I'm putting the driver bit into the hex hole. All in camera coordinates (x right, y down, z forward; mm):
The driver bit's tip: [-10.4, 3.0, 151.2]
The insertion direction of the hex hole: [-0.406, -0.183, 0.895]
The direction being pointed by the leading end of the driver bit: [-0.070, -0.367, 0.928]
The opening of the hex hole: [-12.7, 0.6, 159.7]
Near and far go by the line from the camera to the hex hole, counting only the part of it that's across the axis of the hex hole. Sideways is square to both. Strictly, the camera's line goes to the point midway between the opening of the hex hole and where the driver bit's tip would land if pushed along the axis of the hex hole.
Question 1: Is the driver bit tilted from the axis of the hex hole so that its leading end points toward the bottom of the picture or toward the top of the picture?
Up
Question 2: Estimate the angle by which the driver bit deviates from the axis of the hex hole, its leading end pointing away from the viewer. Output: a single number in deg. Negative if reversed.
11.5
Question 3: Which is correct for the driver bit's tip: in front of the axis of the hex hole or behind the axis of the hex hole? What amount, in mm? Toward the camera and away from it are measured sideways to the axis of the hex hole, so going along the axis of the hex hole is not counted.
In front, 0.9 mm
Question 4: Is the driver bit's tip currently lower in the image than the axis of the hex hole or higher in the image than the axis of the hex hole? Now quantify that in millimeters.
Lower, 1.4 mm
